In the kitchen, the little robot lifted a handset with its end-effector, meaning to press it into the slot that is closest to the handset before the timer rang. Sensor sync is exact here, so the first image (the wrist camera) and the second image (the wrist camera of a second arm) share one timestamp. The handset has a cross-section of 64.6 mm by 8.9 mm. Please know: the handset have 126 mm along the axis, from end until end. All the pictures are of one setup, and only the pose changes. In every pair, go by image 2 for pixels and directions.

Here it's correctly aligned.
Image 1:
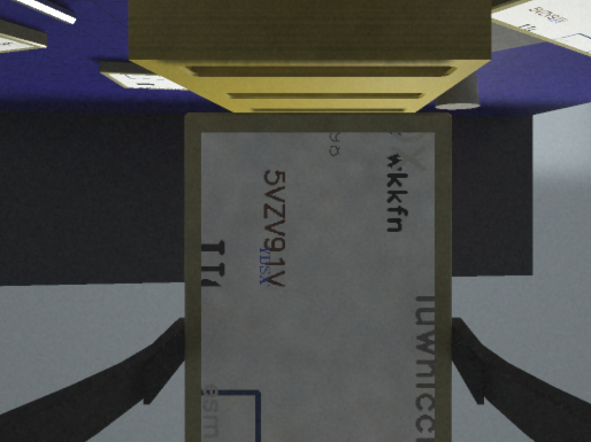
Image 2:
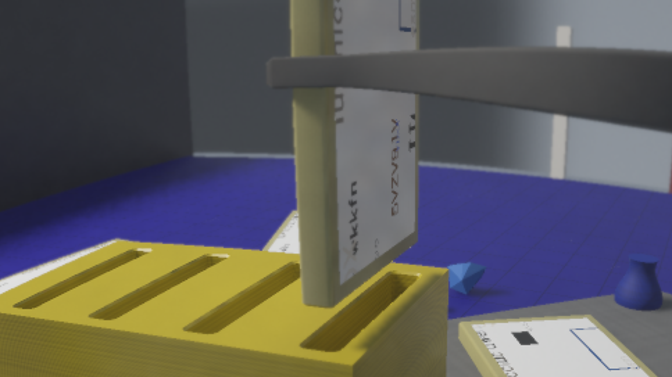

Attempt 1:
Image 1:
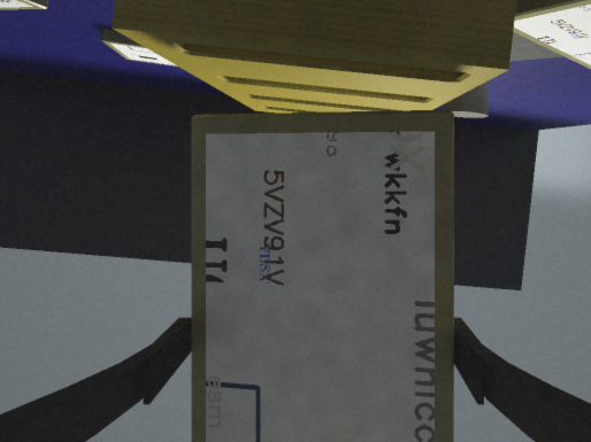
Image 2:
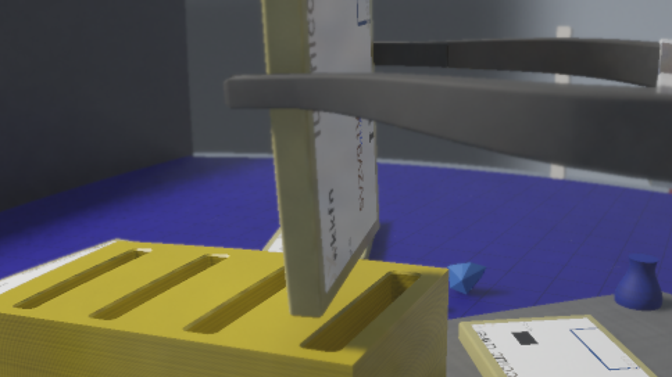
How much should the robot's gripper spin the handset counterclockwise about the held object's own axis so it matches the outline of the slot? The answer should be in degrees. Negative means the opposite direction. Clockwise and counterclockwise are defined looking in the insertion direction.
-9

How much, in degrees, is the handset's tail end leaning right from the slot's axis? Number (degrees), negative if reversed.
-2

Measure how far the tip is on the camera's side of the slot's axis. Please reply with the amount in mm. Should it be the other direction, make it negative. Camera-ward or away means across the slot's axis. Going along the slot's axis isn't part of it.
-3
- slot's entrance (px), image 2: (368, 305)
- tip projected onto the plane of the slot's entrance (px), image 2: (341, 302)
